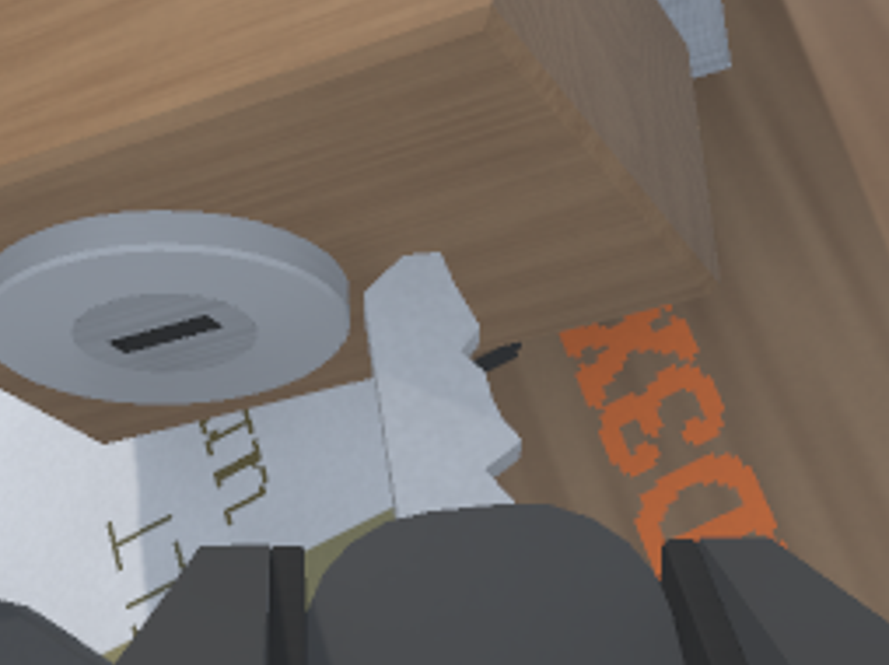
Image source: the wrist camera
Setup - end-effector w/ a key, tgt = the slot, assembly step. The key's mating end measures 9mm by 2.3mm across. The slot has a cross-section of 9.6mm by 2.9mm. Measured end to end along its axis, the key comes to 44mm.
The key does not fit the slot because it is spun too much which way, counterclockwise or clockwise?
clockwise
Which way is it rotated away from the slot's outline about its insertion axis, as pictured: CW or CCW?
CW
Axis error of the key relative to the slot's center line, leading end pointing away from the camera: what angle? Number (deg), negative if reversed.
10
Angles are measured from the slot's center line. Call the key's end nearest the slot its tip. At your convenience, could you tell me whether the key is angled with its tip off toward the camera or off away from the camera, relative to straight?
Away
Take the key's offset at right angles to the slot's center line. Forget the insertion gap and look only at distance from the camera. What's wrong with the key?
Too close to the camera.
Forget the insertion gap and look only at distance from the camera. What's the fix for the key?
Move it away from the camera.
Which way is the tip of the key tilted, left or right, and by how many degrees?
Left, 4 degrees
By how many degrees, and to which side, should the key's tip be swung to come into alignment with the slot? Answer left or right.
4 degrees, right
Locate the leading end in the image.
(420,263)
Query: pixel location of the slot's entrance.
(165,334)
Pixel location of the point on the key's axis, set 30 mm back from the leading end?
(487,642)
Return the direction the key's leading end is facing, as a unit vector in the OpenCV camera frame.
[-0.11, -0.82, 0.57]
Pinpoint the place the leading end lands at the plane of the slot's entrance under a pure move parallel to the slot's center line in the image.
(418,221)
